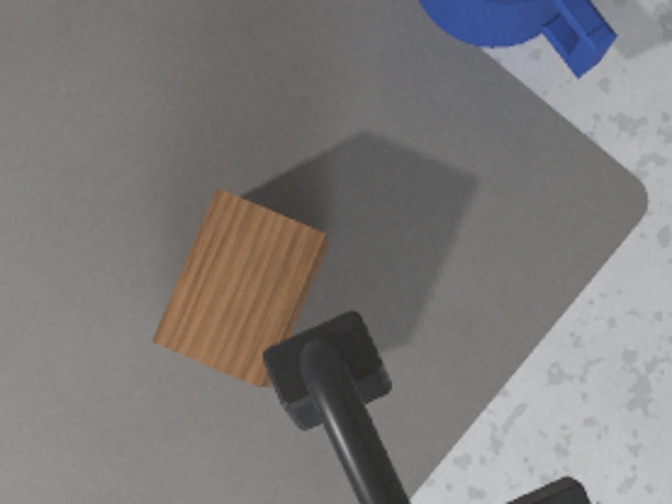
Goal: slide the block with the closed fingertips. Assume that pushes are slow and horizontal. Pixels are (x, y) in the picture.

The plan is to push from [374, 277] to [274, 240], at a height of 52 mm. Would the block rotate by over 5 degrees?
Yes.
